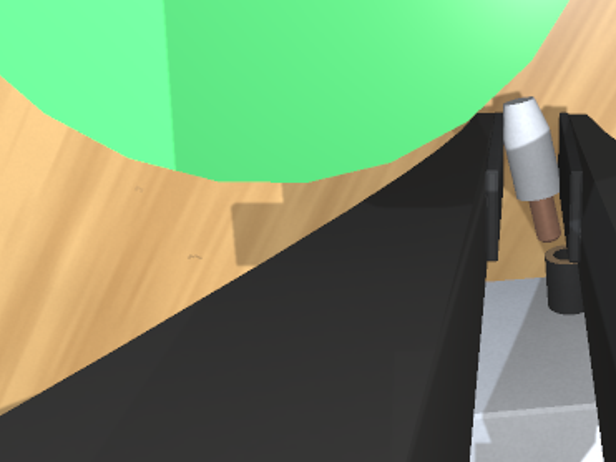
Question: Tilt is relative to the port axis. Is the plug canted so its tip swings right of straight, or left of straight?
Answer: Right

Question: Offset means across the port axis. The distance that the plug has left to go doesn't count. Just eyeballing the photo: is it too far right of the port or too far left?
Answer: It's too far left.
